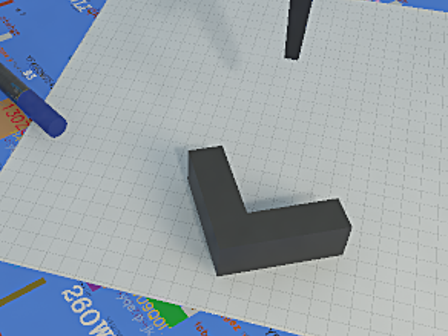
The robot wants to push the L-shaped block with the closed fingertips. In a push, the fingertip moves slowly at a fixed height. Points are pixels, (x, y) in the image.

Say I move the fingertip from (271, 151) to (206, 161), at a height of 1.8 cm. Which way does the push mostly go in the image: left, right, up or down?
left

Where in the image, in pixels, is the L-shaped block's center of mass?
(250, 218)

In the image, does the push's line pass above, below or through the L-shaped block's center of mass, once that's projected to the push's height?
Above it

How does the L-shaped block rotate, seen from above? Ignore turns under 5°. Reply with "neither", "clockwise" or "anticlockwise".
anticlockwise
